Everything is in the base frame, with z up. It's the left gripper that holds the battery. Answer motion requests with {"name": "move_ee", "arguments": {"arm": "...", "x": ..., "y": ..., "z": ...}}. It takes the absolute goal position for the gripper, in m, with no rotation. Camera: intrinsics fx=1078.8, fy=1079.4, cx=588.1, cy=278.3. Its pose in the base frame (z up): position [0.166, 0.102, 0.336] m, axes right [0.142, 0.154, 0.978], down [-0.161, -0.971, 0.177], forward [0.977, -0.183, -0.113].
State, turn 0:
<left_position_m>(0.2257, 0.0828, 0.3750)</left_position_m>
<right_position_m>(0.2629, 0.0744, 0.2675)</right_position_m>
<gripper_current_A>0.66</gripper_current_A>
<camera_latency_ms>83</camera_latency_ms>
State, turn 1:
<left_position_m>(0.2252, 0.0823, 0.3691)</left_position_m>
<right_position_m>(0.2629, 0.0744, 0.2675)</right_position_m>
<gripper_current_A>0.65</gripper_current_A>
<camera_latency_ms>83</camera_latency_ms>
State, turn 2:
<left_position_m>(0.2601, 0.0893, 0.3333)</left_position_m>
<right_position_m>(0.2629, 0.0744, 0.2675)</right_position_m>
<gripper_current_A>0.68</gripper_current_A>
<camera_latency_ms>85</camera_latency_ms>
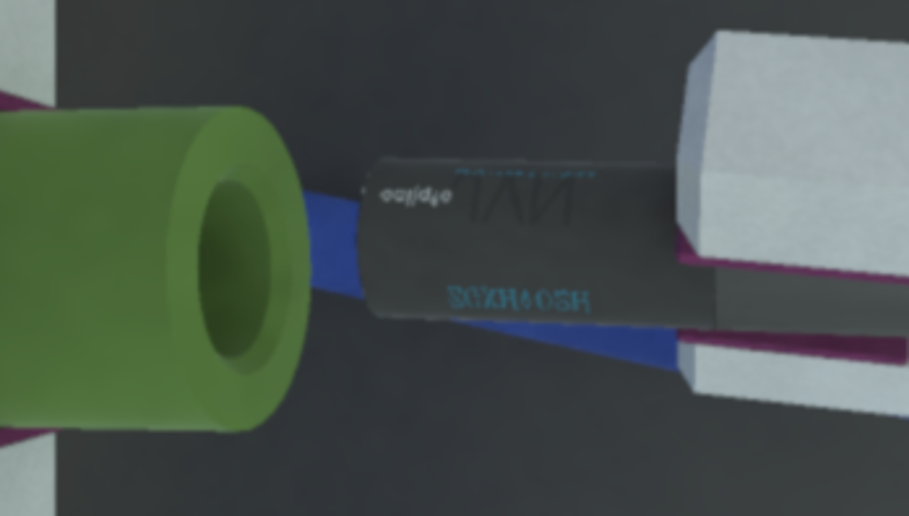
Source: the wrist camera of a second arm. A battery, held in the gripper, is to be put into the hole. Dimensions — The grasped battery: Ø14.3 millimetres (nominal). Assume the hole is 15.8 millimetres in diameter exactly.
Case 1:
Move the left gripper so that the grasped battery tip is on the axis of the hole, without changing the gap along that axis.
{"name": "move_ee", "arguments": {"arm": "left", "x": 0.2562, "y": 0.0871, "z": 0.3338}}

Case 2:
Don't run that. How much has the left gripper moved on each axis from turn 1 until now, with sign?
(0.0349, 0.0070, -0.0358)
